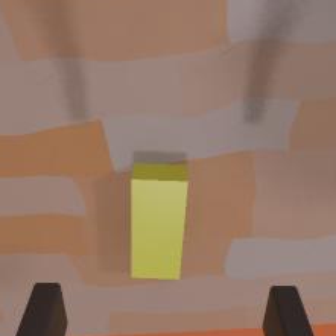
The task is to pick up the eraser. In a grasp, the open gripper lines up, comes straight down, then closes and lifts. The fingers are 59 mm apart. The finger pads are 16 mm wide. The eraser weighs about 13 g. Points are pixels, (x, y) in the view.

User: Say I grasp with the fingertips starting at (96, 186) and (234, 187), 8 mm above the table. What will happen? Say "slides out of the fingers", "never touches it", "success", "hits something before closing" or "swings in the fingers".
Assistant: success
